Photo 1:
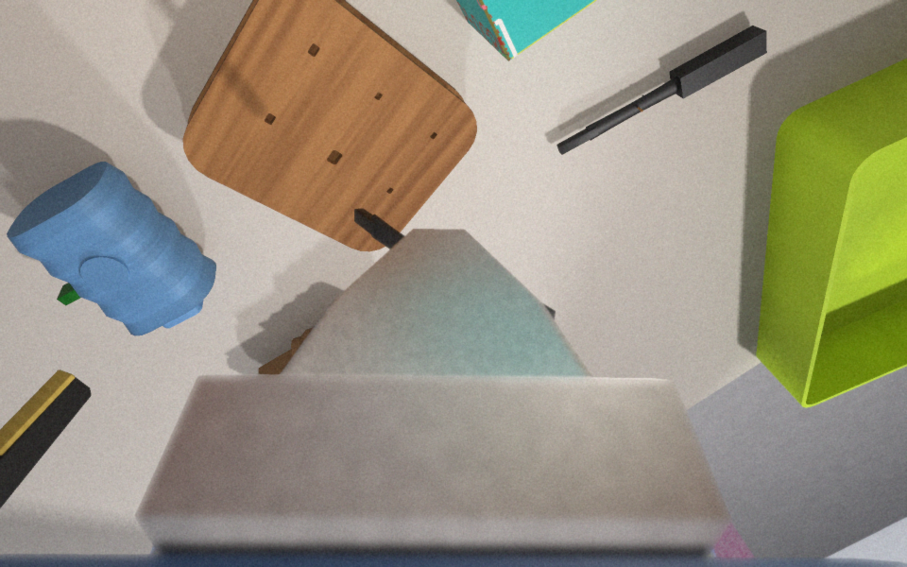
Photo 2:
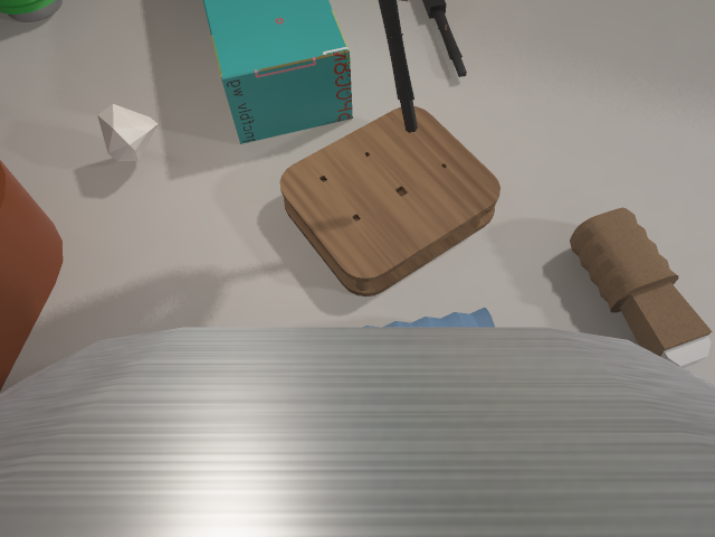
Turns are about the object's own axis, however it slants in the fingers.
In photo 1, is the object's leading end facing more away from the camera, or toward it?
Away

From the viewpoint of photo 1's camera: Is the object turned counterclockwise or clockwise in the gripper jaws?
Clockwise

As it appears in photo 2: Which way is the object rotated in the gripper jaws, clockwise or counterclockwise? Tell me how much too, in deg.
Clockwise, 11.0°
